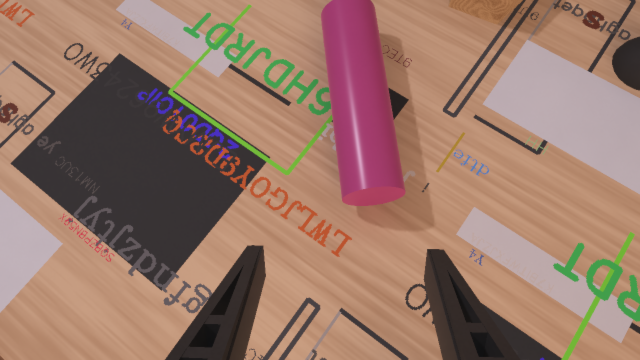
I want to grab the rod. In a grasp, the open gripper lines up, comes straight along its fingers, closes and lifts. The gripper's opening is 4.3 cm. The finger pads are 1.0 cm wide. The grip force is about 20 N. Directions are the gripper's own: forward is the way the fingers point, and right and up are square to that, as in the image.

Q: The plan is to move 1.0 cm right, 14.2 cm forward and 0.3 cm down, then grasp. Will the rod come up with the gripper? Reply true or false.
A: false

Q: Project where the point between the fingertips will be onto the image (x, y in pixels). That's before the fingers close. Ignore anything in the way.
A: [363, 113]

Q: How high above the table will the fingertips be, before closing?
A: 4.2 cm
